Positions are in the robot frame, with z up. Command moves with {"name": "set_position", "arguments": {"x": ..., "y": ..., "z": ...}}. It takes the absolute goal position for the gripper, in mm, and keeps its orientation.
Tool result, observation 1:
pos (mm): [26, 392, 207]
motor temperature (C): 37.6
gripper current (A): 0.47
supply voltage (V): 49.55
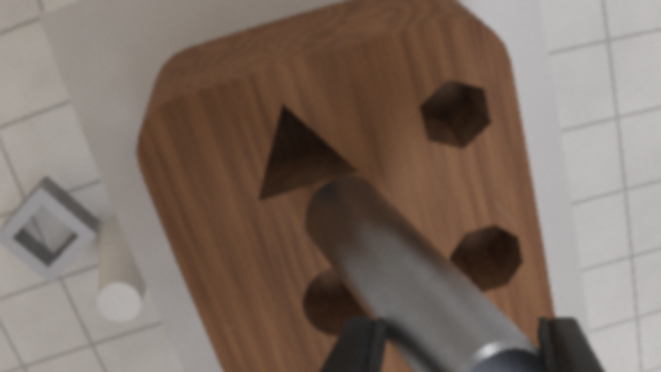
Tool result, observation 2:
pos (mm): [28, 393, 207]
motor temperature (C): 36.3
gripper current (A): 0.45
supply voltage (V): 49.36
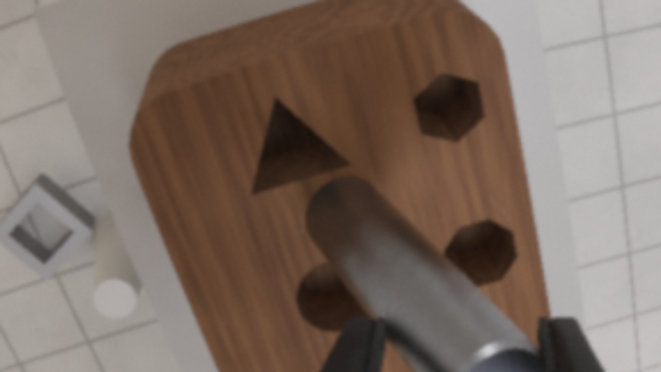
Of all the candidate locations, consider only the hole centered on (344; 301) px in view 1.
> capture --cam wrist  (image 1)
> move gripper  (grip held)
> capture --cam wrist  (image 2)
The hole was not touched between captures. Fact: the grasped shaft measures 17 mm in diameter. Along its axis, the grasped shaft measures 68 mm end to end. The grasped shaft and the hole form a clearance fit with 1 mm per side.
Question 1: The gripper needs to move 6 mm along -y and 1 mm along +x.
{"name": "set_position", "arguments": {"x": 29, "y": 387, "z": 207}}
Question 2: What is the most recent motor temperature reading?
36.3 C
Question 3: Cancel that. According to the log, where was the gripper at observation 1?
[26, 392, 207]
